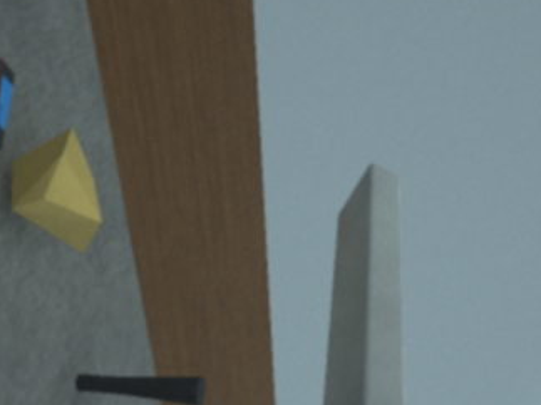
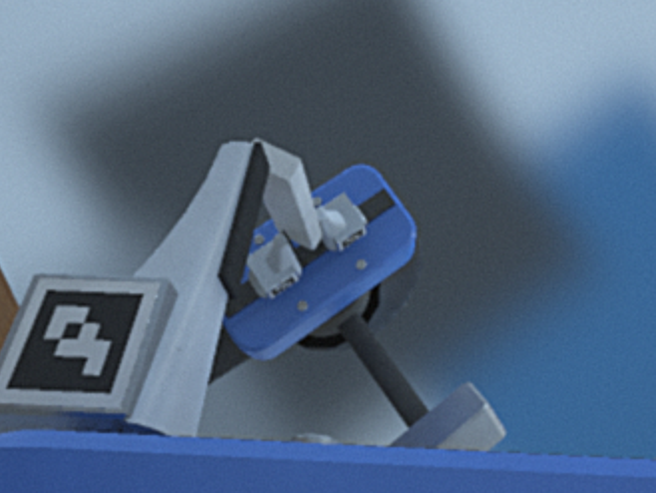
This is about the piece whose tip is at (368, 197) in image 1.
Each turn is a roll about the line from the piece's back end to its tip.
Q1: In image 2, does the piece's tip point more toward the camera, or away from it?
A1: Toward
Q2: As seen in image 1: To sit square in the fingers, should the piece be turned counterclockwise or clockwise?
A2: Counterclockwise
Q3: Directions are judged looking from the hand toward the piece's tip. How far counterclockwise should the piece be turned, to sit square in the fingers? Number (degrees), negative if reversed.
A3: 29
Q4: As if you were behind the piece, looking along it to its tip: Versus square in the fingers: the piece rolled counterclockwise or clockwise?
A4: Clockwise
